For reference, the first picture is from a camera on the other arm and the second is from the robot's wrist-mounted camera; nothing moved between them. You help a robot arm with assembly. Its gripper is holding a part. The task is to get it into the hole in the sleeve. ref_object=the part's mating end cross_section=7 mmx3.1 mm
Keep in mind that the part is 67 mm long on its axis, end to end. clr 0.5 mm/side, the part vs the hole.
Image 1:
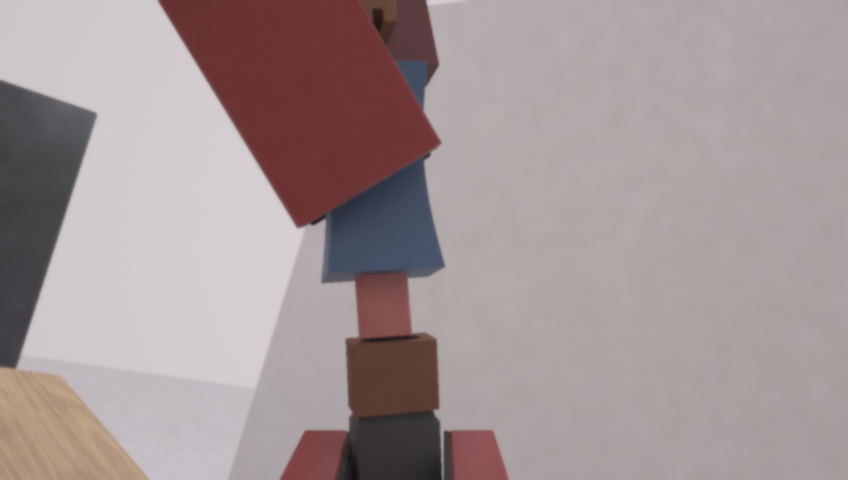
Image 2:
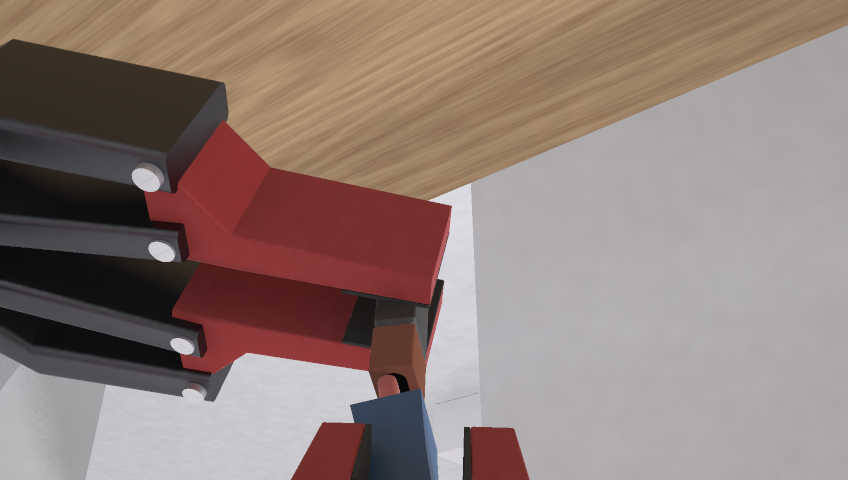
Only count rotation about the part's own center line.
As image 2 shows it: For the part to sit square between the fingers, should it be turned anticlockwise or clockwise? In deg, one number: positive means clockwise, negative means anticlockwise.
10
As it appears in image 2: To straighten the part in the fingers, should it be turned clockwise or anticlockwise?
clockwise
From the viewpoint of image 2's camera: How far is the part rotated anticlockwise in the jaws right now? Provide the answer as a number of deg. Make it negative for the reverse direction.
10
